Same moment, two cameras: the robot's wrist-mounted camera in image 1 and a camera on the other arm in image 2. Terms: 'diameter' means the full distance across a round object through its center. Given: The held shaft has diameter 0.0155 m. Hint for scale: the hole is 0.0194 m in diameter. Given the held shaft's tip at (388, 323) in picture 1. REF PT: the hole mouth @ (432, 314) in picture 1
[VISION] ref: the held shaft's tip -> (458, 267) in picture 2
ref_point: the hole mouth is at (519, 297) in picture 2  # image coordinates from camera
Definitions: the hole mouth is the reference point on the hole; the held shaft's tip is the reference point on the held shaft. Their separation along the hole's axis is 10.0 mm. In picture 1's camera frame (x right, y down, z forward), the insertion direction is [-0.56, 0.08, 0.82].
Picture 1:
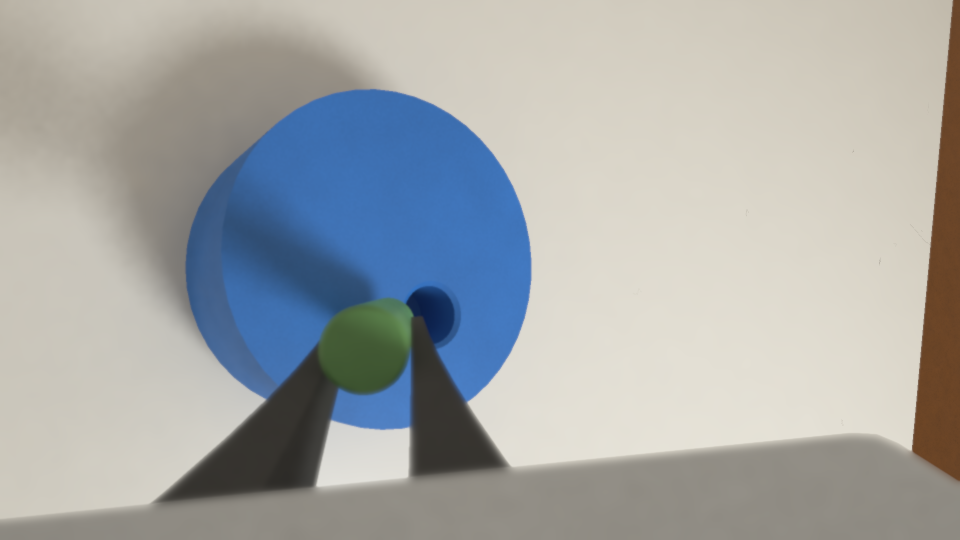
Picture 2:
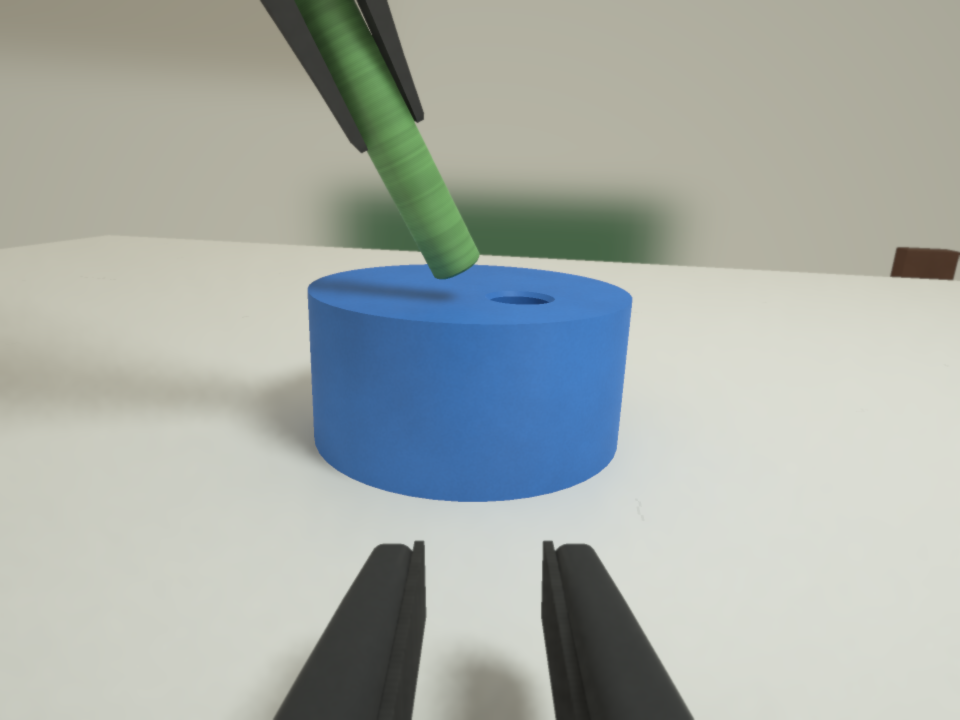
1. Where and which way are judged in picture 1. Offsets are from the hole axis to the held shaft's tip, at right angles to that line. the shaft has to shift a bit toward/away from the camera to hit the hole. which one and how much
away, 21.0 mm

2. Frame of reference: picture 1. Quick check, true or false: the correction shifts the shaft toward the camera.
False

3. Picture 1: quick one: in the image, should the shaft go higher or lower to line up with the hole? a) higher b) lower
a

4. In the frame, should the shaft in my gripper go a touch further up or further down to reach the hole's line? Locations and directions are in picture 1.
up
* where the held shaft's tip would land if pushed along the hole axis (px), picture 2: (457, 299)
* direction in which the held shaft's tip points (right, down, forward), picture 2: [0.43, 0.80, 0.42]

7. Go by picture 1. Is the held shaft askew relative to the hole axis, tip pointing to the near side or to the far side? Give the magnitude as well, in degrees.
far side, 29°
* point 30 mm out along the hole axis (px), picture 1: (483, 312)
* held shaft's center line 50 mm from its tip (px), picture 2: (376, 108)
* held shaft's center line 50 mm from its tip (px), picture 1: (376, 336)
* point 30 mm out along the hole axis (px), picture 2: (524, 201)
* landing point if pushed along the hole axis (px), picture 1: (373, 324)

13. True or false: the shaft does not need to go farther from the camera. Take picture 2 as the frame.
False

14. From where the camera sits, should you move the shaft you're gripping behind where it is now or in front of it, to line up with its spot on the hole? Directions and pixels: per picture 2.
Behind
